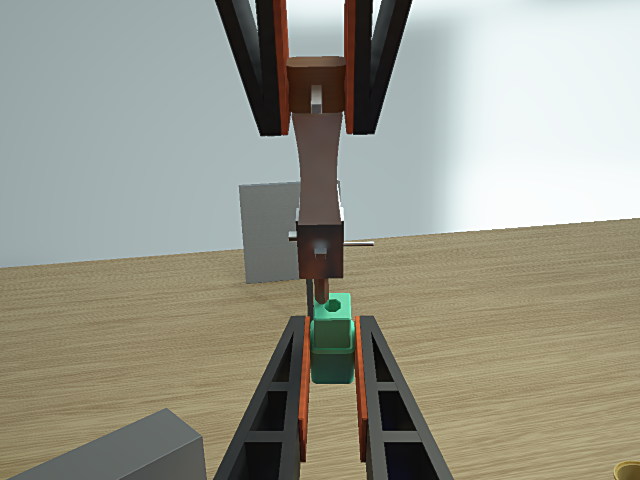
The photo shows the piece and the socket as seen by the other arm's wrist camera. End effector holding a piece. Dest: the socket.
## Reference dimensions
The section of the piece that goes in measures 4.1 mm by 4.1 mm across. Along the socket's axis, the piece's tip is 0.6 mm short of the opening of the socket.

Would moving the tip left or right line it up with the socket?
right
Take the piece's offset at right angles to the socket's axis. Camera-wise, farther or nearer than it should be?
Farther
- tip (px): (321, 301)
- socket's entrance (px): (332, 305)
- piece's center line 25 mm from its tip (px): (320, 234)
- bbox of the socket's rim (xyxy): [324, 299, 340, 311]
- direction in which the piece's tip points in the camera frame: [0.01, 0.78, 0.63]
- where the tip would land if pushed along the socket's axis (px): (321, 302)
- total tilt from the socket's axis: 0°
